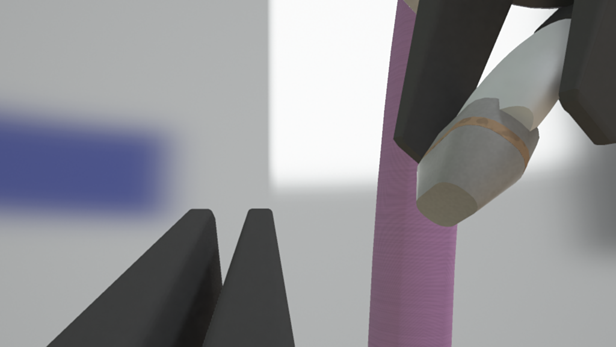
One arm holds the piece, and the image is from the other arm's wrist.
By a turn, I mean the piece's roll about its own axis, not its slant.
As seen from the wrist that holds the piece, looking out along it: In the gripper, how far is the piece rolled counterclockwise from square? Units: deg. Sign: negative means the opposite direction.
-25

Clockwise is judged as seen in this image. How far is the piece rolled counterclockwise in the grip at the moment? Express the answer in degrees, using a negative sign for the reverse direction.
25

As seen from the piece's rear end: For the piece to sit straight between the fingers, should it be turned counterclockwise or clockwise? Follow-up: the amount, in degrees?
25° counterclockwise

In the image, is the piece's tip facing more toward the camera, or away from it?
Toward

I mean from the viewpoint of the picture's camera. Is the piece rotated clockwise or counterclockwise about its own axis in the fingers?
Counterclockwise
